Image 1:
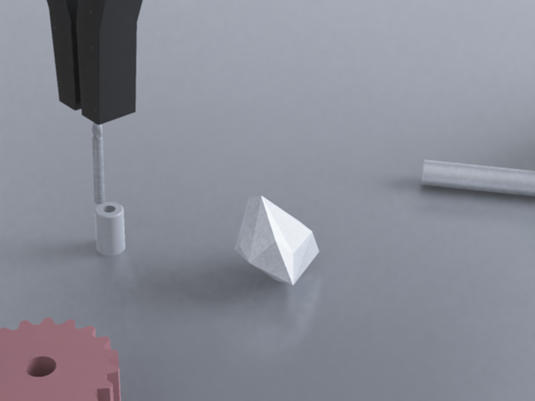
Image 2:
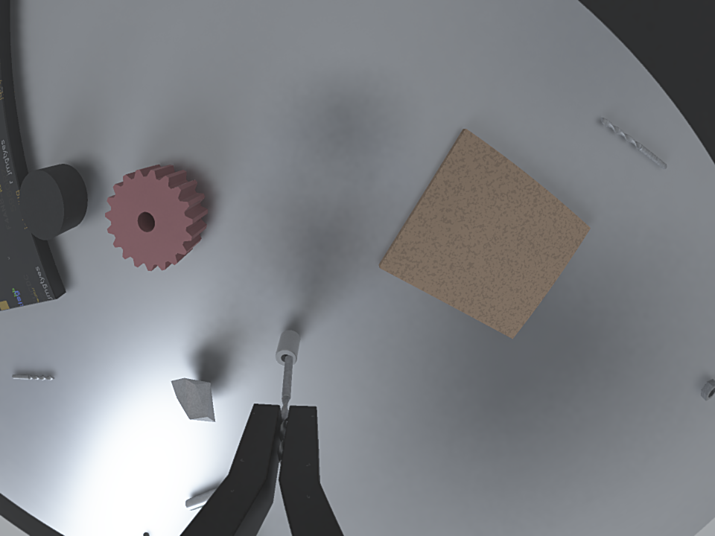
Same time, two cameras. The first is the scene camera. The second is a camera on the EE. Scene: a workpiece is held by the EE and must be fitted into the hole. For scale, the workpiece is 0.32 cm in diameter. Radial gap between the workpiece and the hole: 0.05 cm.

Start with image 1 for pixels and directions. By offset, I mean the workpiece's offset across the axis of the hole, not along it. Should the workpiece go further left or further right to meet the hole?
right
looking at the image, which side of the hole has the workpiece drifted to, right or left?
left
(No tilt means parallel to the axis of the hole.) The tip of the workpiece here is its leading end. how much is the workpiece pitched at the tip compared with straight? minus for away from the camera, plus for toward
+5°
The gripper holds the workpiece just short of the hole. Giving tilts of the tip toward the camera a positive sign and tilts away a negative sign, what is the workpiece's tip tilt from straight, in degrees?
+5°
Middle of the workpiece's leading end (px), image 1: (99, 202)
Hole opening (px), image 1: (108, 208)
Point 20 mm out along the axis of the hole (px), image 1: (106, 154)
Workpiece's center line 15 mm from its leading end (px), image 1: (98, 159)
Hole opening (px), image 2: (285, 358)
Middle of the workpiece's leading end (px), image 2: (289, 357)
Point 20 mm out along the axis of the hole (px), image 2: (279, 389)
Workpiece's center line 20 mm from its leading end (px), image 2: (286, 392)
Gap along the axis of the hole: 2.5 mm
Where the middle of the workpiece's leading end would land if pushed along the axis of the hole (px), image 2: (289, 354)
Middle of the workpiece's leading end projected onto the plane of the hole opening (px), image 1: (99, 208)
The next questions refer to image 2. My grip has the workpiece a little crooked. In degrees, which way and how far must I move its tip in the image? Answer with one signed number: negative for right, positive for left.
-4°
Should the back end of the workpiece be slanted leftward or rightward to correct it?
It should be slanted leftward.
